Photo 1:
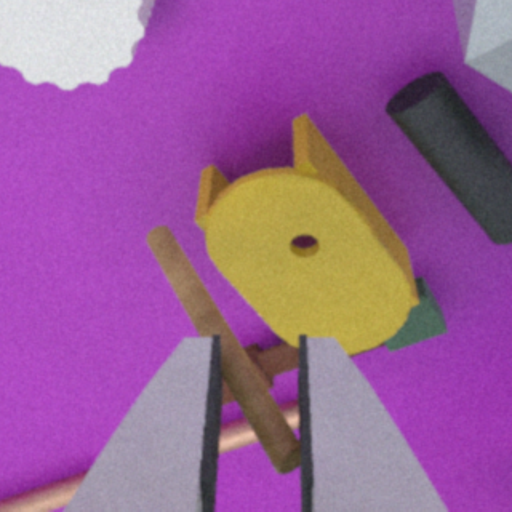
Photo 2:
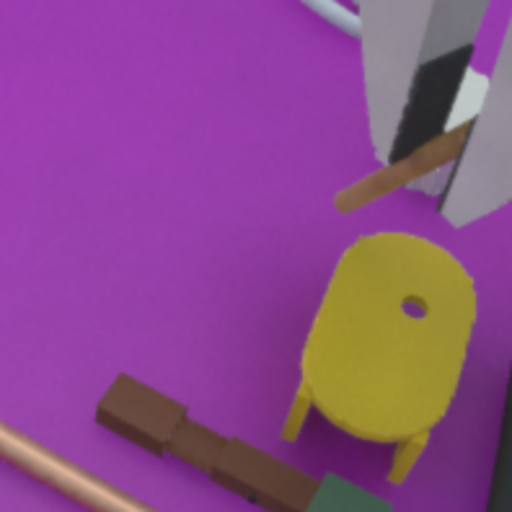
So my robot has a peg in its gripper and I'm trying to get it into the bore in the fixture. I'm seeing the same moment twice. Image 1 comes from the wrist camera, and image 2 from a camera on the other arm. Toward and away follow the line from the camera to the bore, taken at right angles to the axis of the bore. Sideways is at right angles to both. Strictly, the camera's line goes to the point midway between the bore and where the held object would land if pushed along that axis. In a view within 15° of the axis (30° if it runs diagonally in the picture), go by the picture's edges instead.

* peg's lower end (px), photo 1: [157, 234]
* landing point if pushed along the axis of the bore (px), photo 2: [342, 206]
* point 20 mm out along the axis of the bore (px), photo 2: [445, 241]
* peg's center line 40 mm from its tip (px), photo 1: [258, 406]
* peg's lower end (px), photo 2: [343, 203]
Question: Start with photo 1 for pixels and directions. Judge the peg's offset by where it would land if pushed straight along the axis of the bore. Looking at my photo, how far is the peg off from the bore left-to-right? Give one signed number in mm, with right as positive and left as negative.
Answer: -27.5 mm
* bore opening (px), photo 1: [304, 246]
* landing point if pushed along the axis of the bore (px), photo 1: [158, 230]
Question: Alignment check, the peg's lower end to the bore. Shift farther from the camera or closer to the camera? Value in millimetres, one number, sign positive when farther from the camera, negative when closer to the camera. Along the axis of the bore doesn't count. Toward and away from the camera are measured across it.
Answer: 1.5
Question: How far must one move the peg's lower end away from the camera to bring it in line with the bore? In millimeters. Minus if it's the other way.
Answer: 1.5
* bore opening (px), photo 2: [414, 306]
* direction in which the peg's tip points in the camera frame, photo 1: [-0.48, -0.46, 0.75]
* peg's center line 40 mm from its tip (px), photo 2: [446, 148]
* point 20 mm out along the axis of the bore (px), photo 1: [308, 328]
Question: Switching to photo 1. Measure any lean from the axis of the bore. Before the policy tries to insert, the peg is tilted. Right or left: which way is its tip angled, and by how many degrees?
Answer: Left, 29 degrees
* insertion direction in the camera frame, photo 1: [0.00, -0.46, 0.89]
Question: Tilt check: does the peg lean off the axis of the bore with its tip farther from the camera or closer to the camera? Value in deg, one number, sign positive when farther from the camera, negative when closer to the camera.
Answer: -1
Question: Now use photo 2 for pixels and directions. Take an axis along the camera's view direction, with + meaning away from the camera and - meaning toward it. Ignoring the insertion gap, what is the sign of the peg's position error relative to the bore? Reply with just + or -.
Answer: +
